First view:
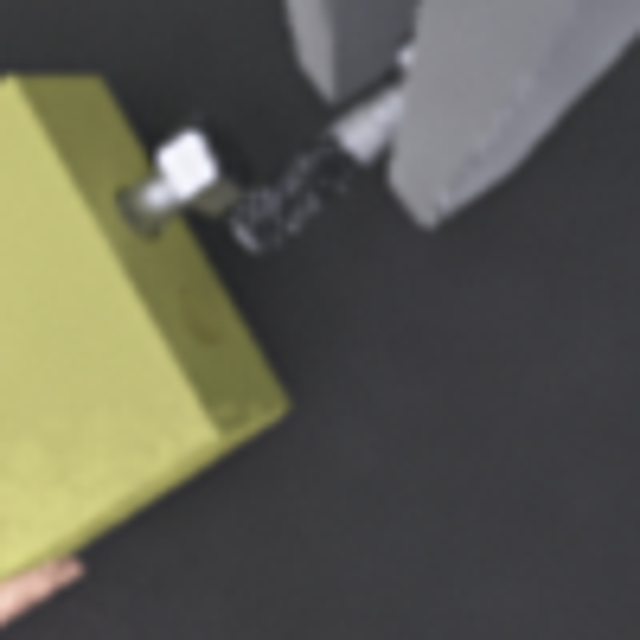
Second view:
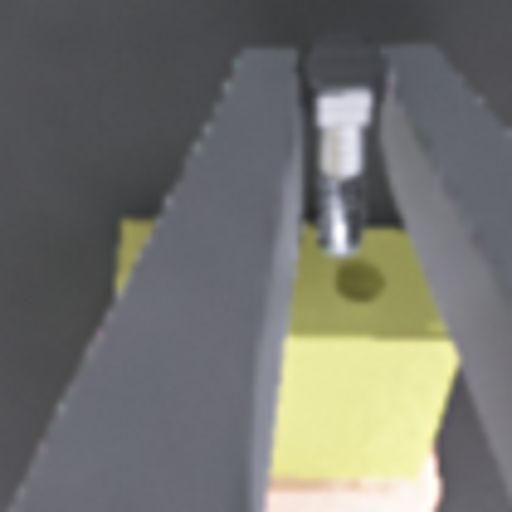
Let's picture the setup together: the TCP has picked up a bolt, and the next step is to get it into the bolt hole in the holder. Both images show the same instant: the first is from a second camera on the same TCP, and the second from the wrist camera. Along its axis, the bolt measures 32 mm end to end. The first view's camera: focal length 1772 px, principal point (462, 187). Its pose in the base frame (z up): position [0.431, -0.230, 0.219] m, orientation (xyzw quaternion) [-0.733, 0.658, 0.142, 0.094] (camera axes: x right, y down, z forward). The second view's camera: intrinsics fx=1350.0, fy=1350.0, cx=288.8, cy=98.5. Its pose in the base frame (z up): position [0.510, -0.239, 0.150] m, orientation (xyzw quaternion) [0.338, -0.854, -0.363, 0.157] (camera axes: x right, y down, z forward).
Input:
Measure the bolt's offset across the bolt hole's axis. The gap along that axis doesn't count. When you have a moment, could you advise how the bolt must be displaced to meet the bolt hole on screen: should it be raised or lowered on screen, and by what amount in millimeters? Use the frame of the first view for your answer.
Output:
Lowered, 5 mm
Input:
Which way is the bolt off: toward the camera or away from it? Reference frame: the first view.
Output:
Toward the camera, 2 mm.
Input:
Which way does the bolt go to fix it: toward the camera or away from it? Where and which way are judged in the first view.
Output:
Away from the camera, 2 mm.
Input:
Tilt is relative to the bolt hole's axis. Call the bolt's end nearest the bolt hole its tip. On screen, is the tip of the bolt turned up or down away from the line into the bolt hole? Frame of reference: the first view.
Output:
down
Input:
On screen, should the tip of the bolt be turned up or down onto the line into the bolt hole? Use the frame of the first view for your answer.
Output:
up
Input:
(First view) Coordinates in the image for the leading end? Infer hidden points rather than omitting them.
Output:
(251, 232)
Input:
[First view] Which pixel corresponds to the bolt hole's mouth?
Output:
(198, 318)
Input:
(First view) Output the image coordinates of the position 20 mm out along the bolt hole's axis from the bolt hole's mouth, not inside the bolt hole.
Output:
(334, 225)
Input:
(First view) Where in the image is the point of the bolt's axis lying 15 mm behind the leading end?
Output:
(349, 147)
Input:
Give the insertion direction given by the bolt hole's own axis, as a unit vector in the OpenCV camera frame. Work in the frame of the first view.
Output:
[-0.79, 0.53, 0.31]
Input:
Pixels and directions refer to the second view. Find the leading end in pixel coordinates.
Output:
(339, 239)
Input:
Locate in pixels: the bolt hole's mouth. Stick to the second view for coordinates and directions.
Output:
(358, 280)
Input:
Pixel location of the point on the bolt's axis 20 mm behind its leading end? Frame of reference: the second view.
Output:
(341, 135)
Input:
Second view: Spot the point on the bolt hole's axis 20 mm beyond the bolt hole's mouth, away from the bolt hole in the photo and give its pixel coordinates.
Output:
(378, 187)
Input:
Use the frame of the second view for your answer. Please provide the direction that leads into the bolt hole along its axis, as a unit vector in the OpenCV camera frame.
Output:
[-0.09, 0.69, 0.72]
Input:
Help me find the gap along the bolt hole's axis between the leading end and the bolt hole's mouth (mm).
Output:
12
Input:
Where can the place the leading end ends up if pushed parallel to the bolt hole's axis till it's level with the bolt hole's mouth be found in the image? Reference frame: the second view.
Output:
(329, 294)
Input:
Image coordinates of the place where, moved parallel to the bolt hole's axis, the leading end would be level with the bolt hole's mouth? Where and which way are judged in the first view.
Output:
(169, 289)
